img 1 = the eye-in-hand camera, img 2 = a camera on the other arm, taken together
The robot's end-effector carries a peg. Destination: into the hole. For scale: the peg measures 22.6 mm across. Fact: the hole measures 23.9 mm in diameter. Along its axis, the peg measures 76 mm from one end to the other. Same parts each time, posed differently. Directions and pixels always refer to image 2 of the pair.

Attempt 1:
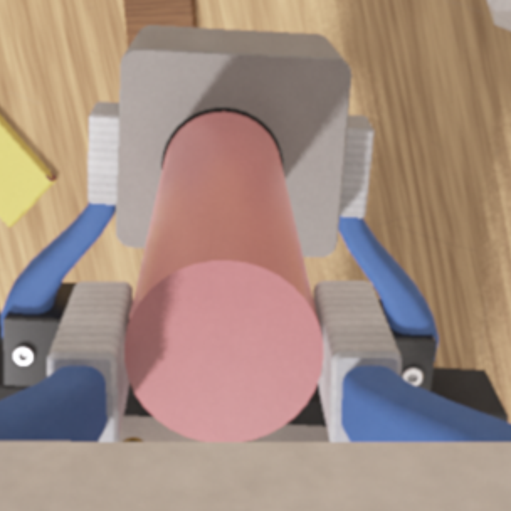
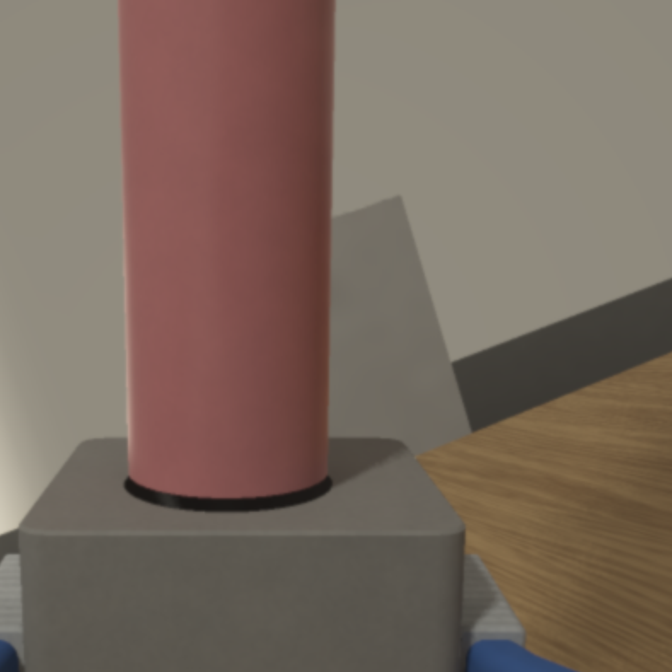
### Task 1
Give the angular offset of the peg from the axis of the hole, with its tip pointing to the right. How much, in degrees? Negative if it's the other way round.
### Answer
0
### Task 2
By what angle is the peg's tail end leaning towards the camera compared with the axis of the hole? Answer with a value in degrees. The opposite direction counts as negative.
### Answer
0
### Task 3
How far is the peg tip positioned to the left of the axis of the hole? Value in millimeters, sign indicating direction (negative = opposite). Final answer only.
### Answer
0.0
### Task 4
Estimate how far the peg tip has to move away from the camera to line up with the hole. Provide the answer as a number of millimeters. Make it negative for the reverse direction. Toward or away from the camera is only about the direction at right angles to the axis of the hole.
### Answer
0.0
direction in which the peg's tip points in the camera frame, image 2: [0.00, 0.98, 0.18]

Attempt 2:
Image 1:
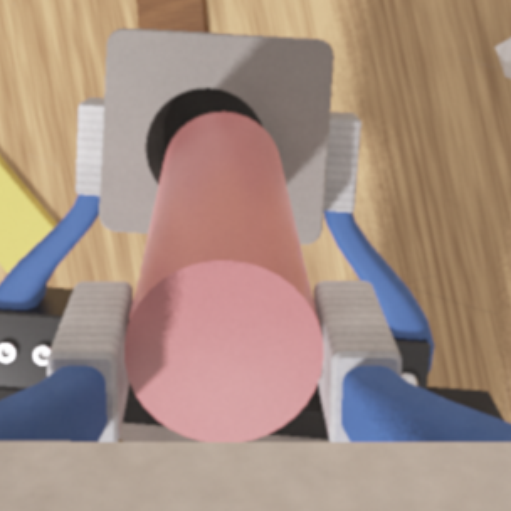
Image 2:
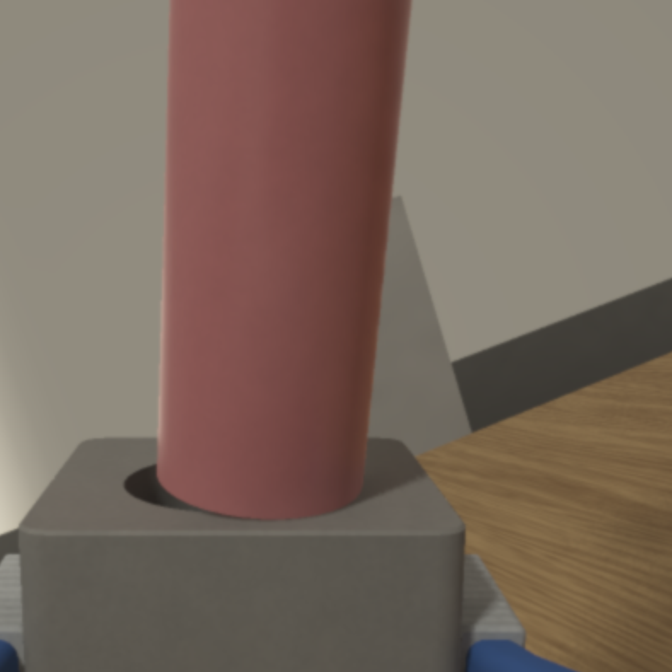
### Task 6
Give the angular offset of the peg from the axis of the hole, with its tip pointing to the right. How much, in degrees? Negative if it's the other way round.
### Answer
-3
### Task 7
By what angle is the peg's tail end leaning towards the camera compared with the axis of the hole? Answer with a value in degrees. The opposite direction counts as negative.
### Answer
8
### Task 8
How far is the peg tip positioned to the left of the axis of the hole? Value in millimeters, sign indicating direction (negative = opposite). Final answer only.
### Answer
-3.5
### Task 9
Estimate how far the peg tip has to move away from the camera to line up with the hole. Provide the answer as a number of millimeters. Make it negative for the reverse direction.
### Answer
3.6
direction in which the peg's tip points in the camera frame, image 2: [-0.05, 0.95, 0.31]
